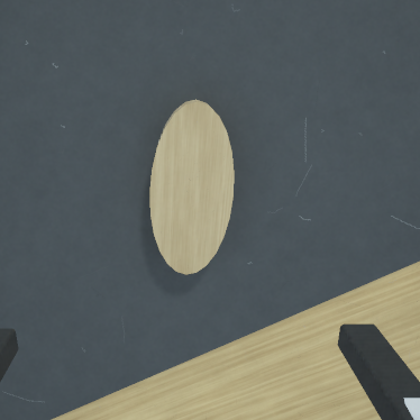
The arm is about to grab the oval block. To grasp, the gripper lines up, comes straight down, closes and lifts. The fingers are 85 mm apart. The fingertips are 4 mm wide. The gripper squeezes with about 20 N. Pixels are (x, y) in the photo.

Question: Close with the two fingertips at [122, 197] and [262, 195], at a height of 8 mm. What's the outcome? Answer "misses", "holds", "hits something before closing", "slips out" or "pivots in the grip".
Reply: holds
